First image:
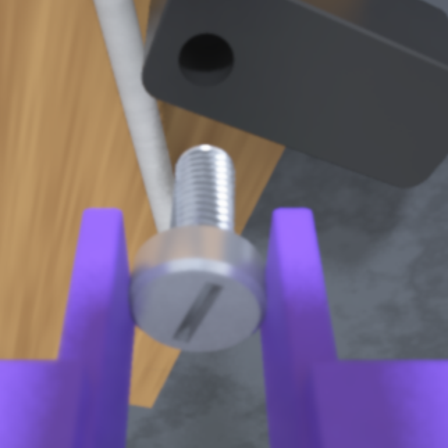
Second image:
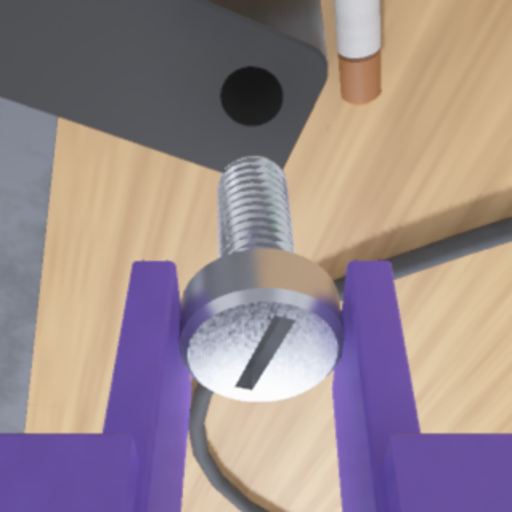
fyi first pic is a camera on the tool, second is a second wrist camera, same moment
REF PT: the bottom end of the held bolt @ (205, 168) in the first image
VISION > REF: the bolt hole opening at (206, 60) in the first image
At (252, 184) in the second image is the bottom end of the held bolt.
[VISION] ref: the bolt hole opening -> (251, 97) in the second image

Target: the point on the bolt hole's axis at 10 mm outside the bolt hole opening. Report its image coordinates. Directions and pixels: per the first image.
(206, 87)
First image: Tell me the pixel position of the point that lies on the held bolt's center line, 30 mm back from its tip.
(197, 302)
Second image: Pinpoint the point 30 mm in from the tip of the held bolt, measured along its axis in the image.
(262, 342)
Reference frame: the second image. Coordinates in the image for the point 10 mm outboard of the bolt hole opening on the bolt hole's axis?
(251, 129)
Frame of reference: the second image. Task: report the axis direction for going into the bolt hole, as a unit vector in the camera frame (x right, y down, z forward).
[0.00, -0.78, 0.62]
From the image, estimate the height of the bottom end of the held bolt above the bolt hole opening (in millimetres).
29.8 mm
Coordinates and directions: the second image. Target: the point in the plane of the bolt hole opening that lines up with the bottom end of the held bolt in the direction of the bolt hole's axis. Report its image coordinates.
(253, 77)
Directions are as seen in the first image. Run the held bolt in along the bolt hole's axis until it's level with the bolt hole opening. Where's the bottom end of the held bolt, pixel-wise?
(204, 77)
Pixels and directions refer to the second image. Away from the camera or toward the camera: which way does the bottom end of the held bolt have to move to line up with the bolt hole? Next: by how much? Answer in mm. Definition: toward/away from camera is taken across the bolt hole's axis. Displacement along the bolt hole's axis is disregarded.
Away, 3.5 mm
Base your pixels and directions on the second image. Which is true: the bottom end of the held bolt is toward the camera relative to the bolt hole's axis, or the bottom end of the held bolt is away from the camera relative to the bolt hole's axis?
Toward
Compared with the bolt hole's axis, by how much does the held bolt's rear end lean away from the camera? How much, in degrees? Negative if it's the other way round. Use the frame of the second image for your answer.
0
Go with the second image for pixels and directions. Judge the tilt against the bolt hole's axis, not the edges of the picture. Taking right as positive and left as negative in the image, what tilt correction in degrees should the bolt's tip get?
3°
